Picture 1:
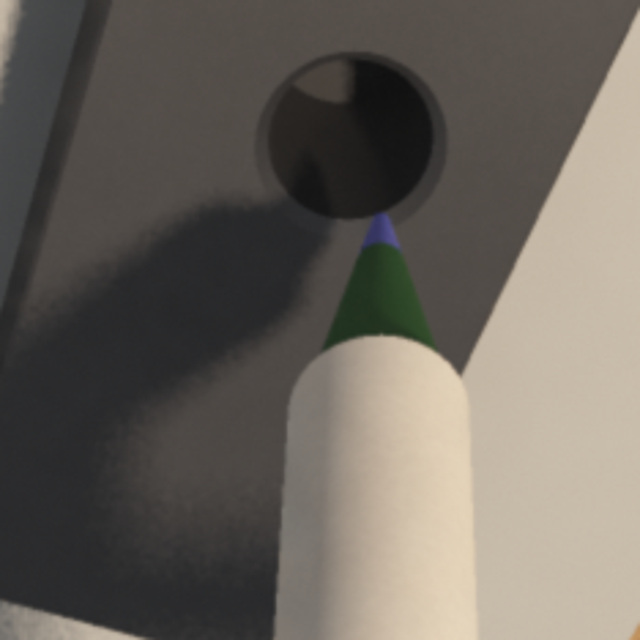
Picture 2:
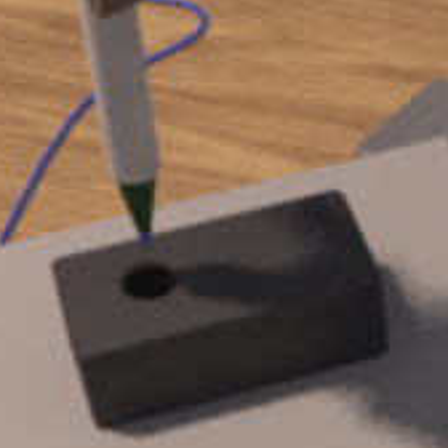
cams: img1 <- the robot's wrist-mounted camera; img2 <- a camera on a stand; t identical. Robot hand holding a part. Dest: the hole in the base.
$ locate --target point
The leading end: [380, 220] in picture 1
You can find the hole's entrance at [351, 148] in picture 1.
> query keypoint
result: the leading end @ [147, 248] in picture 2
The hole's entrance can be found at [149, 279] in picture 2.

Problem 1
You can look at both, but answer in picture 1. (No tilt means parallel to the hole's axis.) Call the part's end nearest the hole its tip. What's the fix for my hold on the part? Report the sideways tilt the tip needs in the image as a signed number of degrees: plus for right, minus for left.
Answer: -2.5°

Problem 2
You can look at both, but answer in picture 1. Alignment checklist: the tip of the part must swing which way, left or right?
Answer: left
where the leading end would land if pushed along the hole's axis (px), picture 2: [151, 271]
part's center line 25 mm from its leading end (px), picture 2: [136, 180]
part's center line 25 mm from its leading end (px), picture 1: [378, 380]
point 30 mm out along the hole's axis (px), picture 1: [361, 330]
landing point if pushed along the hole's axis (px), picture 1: [377, 172]

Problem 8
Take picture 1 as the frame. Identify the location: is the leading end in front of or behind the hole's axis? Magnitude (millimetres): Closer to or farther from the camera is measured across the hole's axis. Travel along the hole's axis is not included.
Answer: 2.5 mm behind
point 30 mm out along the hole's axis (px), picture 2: [133, 197]

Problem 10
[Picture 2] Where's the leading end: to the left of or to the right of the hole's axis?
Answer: right
